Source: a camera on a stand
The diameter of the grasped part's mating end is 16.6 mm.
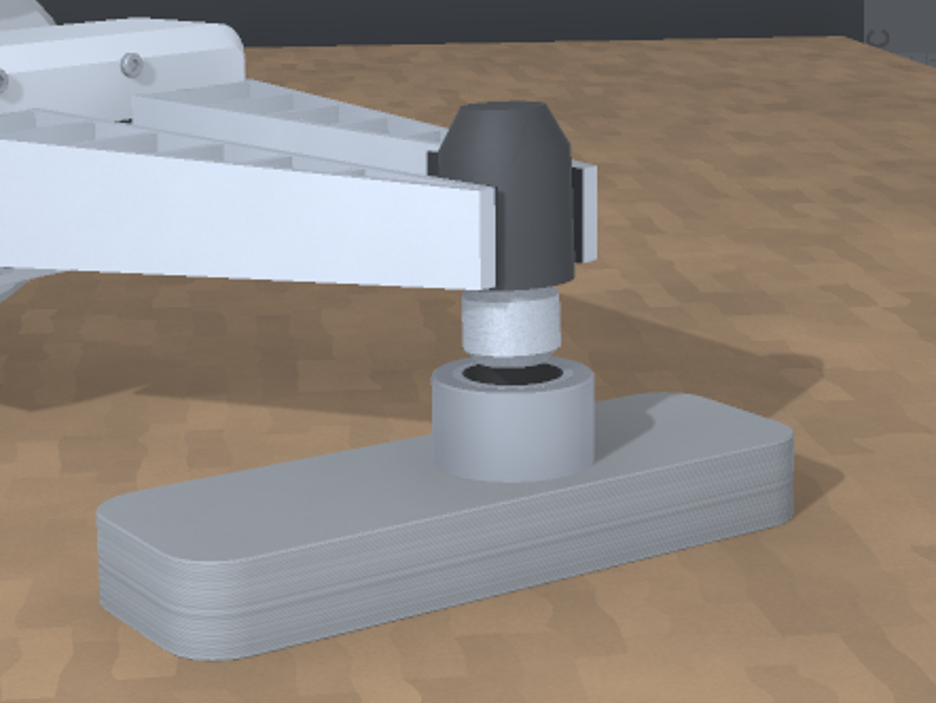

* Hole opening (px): (512, 372)
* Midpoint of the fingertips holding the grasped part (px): (540, 226)
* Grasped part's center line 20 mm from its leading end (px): (508, 243)
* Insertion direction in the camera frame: [0.00, 0.98, 0.18]
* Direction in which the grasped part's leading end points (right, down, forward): [0.04, 0.99, 0.15]
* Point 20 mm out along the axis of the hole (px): (512, 257)
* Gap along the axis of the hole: 2.2 mm
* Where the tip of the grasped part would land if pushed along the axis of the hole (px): (512, 373)
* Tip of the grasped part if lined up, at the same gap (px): (512, 360)
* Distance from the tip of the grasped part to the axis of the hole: 0.1 mm
